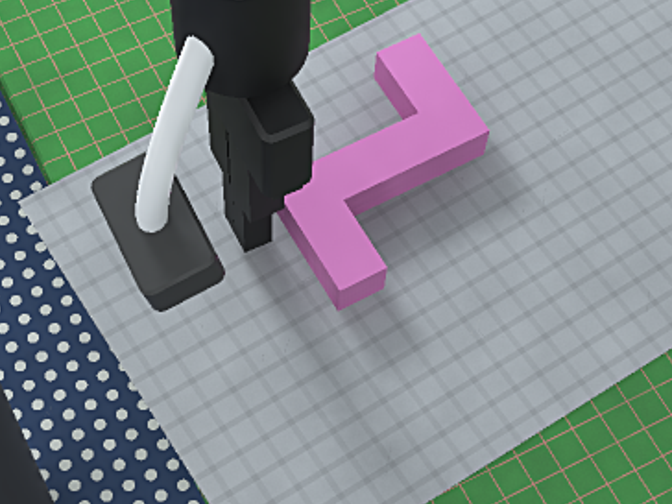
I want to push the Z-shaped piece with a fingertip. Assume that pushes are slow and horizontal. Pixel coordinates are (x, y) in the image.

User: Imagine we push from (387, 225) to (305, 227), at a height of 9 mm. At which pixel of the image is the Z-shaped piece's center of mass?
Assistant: (380, 167)

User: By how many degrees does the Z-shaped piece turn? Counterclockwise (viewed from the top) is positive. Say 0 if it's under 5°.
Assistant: -17
